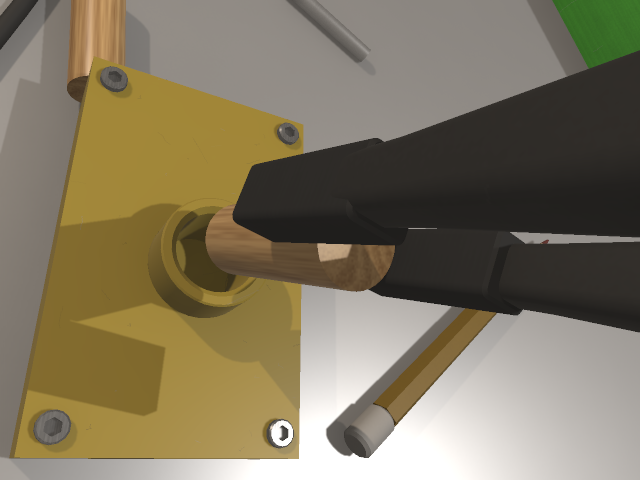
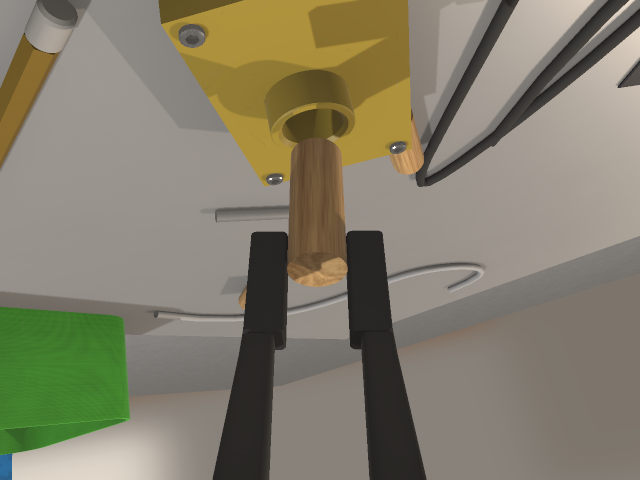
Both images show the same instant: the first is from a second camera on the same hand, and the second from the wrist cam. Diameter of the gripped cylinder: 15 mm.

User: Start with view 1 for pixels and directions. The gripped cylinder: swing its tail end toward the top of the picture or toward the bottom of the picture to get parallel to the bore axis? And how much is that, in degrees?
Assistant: 18.8° up
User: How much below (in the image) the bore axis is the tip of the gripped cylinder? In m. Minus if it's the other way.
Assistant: 0.001
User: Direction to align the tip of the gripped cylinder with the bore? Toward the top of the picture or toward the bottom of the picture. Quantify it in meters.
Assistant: 0.001 m up
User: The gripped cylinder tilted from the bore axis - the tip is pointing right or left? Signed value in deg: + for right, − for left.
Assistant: -6.6
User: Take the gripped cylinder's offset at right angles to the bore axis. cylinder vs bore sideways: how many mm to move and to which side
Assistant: 1 mm, left
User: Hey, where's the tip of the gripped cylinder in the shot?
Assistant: (238, 239)
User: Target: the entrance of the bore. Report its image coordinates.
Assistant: (219, 250)
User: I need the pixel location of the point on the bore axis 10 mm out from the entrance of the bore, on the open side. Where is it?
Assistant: (235, 235)
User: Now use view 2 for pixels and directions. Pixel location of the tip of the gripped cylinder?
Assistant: (316, 157)
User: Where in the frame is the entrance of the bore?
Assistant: (313, 130)
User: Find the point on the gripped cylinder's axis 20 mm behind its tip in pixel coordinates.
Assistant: (316, 207)
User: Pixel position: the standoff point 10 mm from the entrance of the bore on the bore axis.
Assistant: (319, 158)
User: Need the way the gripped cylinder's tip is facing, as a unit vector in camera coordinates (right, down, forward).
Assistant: [-0.01, -0.78, 0.62]
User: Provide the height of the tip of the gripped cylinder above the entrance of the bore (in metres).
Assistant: 0.010
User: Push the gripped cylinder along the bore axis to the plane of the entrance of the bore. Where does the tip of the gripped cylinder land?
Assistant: (310, 129)
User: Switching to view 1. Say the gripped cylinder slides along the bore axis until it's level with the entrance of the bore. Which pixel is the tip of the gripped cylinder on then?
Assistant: (222, 253)
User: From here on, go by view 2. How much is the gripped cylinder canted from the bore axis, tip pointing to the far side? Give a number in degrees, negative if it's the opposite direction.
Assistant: 18.4
